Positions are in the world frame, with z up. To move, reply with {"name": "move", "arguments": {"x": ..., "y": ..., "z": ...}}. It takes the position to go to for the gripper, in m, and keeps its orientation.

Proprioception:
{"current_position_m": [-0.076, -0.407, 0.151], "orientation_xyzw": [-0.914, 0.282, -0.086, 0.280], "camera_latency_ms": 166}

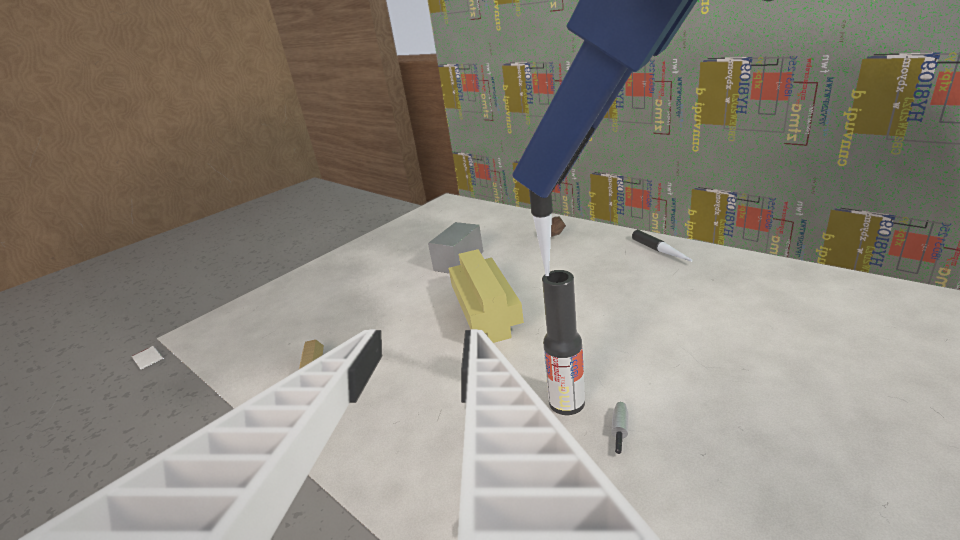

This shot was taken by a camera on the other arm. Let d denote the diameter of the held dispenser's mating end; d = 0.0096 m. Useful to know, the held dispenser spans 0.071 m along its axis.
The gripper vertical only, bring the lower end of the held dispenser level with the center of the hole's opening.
{"name": "move", "arguments": {"x": -0.076, "y": -0.407, "z": 0.148}}

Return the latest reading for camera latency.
166 ms

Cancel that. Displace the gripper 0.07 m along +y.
{"name": "move", "arguments": {"x": -0.076, "y": -0.337, "z": 0.151}}
